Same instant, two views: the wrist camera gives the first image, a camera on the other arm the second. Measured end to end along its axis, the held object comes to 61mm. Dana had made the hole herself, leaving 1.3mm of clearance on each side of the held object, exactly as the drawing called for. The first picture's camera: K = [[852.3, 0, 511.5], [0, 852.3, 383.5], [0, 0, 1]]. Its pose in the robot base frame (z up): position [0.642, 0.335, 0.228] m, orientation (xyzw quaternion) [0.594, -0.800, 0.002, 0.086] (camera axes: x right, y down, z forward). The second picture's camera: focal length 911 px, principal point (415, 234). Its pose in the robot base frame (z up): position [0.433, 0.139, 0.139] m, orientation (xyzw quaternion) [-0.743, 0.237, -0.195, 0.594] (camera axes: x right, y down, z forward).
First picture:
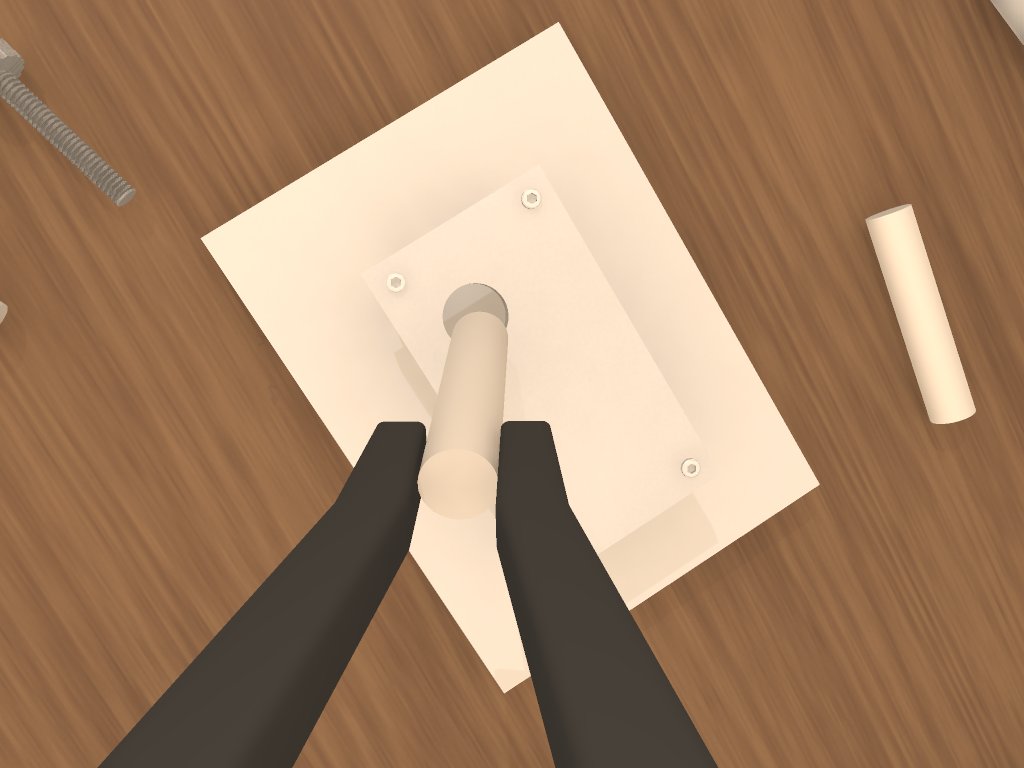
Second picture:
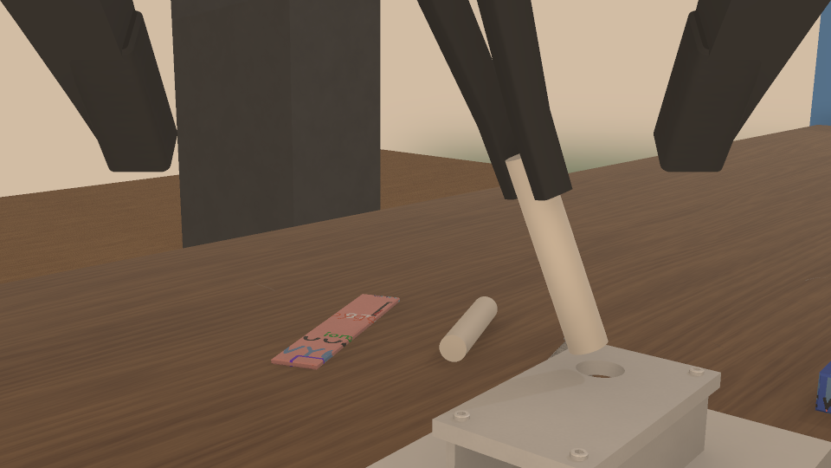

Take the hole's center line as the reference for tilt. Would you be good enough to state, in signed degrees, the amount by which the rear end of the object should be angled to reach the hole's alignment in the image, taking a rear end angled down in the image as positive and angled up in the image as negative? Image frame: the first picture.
-18°

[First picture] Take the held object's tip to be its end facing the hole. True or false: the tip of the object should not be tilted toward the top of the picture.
True

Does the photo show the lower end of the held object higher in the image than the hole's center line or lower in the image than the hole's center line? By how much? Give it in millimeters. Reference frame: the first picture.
lower, 4.5 mm

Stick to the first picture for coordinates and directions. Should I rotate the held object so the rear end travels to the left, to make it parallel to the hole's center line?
no

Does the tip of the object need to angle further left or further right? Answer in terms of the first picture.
Further left
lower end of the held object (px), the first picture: (480, 338)
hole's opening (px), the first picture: (475, 316)
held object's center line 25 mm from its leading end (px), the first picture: (473, 385)
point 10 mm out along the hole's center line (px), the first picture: (480, 317)
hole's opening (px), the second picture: (600, 368)
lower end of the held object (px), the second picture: (588, 346)
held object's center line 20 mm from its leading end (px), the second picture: (568, 285)
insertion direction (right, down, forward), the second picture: [-0.01, 0.98, 0.22]
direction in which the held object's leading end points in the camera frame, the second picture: [0.33, 0.93, 0.17]
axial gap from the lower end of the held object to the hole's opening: 7.8 mm
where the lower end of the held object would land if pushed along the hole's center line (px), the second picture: (587, 370)
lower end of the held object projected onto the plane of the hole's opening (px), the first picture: (476, 336)

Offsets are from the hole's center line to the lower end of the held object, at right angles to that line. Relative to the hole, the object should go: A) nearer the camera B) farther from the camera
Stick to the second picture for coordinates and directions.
B

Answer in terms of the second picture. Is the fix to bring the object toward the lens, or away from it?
Away from the lens, 2.5 mm.
